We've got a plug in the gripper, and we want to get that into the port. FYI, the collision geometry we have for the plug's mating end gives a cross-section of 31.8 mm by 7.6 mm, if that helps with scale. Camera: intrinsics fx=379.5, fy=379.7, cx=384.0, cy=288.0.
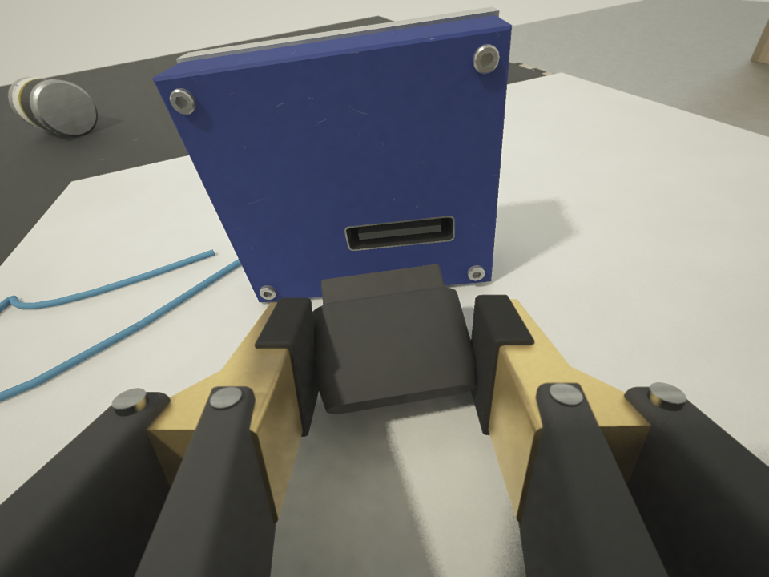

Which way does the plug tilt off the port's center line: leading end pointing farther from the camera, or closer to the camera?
Closer
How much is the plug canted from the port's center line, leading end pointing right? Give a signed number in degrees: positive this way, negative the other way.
-8.8
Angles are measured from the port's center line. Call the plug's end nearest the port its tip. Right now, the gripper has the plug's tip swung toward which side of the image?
Left
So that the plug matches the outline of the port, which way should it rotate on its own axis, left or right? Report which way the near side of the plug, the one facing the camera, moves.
Left
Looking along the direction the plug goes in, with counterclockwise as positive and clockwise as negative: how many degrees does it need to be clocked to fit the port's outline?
5.6°
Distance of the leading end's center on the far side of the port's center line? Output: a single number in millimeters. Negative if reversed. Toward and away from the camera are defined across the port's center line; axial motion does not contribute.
1.8
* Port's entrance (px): (399, 233)
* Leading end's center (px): (380, 278)
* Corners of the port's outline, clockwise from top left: (345, 228), (452, 216), (452, 239), (350, 249)
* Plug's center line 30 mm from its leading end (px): (400, 387)
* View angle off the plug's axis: 60.4 deg
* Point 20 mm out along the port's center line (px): (401, 275)
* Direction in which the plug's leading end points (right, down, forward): [-0.16, -0.87, 0.47]
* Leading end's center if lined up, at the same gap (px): (401, 272)
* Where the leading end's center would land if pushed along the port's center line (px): (381, 239)
